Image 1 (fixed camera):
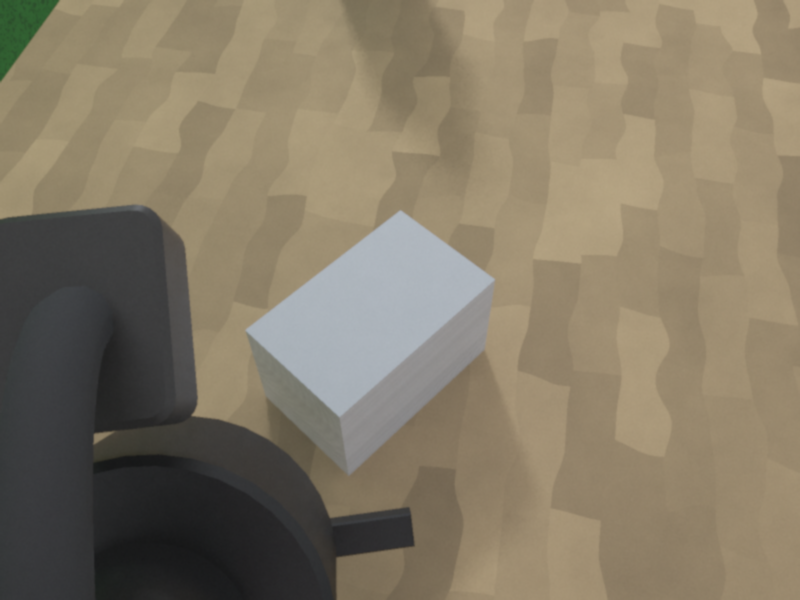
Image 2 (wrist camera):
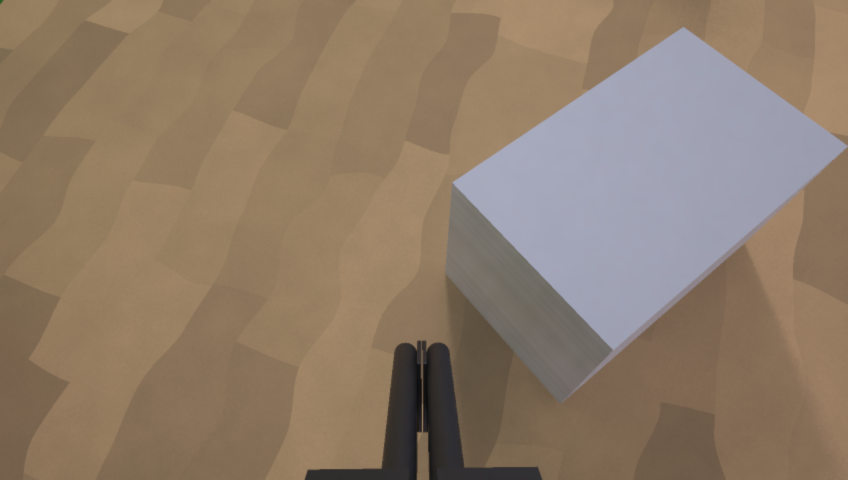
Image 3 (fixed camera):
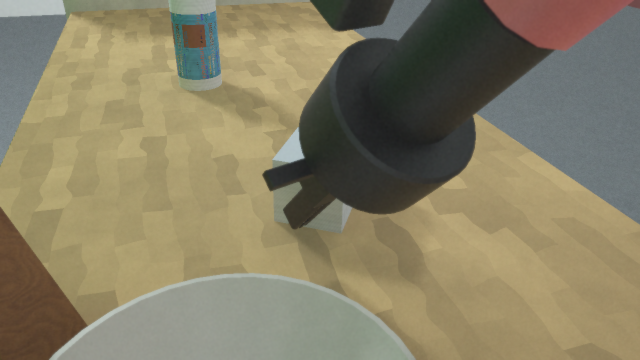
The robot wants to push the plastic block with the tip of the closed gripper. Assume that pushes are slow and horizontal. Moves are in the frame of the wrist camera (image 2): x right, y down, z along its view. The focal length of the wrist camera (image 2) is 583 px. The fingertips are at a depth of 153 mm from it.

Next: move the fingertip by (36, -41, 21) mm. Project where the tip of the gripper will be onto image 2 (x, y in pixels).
(543, 219)

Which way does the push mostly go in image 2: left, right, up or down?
up

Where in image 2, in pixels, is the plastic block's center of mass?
(621, 217)

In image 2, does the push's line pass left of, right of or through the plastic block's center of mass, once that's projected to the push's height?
Left of it

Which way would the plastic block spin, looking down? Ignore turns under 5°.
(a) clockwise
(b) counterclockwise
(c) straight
a
